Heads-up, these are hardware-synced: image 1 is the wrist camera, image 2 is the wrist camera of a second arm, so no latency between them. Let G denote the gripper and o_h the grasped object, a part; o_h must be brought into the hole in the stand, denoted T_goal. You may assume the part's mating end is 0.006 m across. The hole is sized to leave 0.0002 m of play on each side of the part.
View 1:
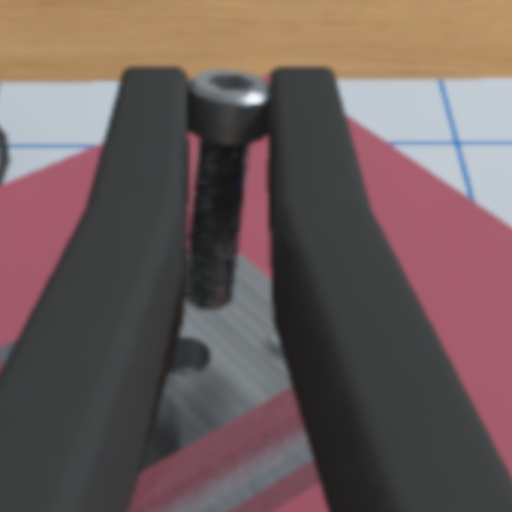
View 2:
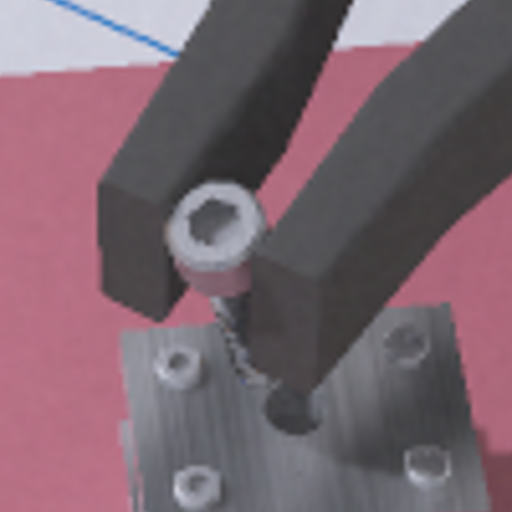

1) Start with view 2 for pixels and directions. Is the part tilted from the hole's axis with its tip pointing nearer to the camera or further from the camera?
Further
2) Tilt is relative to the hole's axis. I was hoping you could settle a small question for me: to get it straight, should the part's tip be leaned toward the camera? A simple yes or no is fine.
Yes
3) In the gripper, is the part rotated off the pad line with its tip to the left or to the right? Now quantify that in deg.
Right, 6°
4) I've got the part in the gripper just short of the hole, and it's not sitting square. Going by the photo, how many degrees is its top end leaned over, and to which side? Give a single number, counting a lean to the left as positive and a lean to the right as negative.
11°
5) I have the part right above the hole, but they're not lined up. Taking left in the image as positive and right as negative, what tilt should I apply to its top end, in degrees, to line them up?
-11°
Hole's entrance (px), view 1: [184, 356]
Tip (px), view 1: [207, 298]
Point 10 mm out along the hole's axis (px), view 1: [182, 292]
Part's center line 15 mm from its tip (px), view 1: [220, 181]
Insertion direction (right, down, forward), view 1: [0.00, 0.82, 0.57]
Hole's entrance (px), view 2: [295, 408]
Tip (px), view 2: [265, 364]
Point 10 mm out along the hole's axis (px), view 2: [299, 347]
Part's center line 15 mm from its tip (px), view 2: [237, 288]
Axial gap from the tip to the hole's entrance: 7 mm
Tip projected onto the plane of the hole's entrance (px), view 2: [263, 409]
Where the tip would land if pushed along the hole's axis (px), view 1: [207, 345]
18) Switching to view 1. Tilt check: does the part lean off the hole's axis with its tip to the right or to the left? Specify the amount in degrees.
Left, 6°
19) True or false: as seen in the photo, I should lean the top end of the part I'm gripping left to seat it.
True
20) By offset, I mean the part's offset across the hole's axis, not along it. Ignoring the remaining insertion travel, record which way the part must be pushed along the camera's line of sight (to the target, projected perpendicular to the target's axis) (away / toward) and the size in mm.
Toward, 2 mm
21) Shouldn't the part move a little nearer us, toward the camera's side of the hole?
Yes
